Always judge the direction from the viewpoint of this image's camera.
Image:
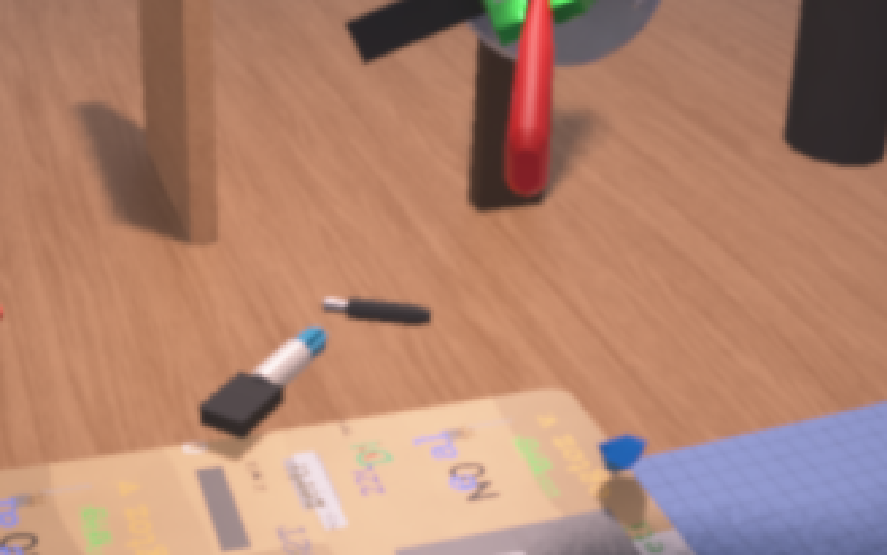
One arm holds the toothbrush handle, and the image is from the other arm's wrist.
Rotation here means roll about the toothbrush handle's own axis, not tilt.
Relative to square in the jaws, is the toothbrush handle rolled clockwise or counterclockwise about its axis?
Clockwise
